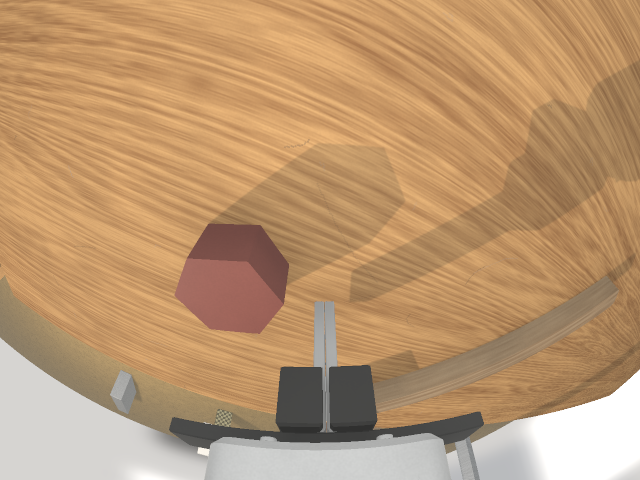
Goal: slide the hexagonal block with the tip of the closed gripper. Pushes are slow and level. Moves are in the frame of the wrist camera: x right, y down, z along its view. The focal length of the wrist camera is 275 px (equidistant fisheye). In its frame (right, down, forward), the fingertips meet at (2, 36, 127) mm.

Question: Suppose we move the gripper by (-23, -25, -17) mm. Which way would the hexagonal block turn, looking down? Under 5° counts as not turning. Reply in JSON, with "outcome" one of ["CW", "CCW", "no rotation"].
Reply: {"outcome": "CCW"}

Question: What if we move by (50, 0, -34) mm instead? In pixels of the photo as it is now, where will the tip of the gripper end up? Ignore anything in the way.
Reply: (455, 333)

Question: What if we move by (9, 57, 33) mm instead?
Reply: (337, 383)
